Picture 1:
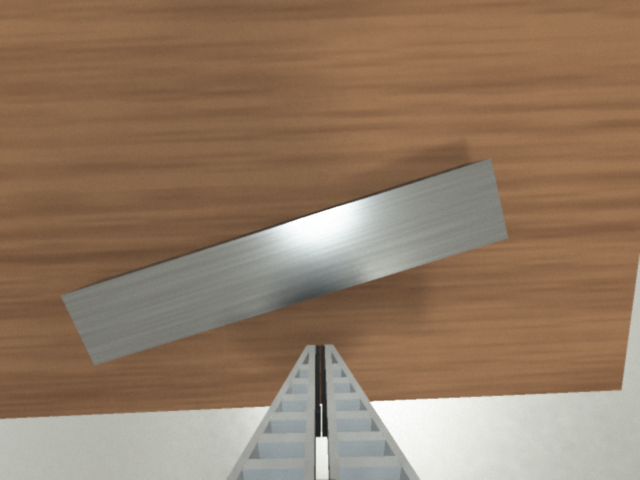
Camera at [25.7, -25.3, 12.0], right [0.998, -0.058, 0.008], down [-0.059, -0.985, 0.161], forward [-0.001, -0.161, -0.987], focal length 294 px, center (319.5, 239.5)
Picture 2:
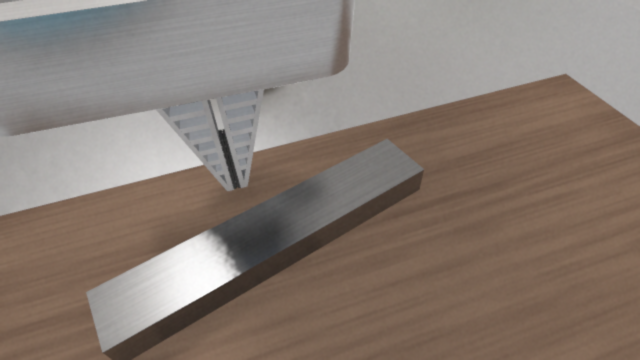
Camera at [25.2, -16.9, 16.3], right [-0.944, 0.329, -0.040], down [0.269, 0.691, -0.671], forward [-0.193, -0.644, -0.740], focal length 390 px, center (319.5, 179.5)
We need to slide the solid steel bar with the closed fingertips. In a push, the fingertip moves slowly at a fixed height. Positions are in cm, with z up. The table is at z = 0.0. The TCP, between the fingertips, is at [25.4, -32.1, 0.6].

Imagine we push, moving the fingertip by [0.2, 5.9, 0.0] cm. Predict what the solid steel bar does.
It slides, and turns counterclockwise by about 20° (seen from above).

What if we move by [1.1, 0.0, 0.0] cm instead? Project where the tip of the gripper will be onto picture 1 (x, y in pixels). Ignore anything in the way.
[346, 354]
